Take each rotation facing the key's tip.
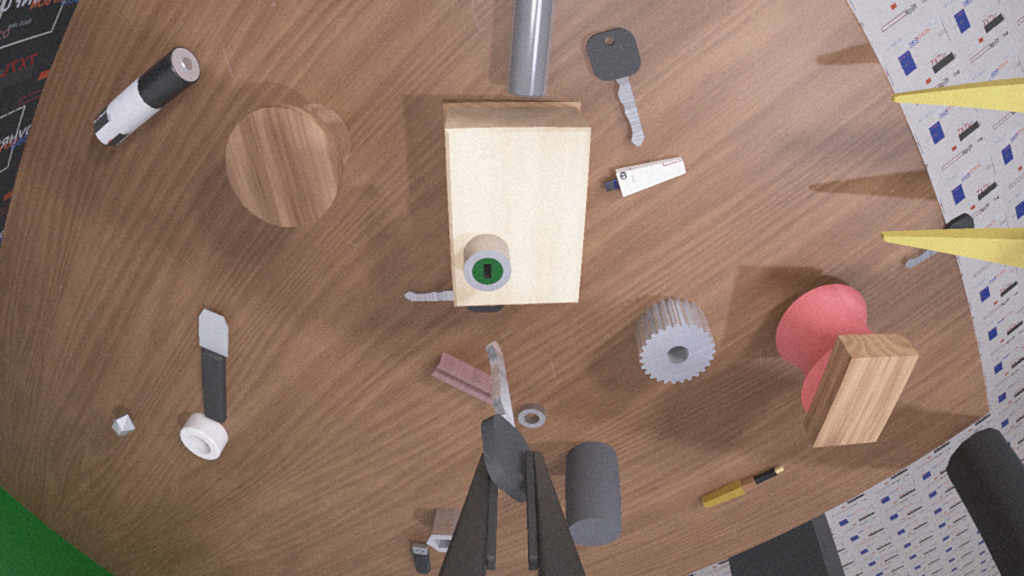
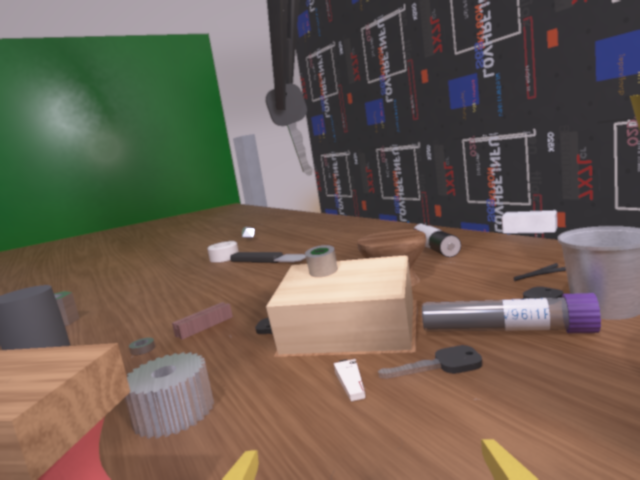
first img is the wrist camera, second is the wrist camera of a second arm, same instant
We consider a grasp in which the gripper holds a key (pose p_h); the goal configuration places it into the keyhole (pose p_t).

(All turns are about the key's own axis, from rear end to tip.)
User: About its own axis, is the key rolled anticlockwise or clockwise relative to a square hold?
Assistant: clockwise
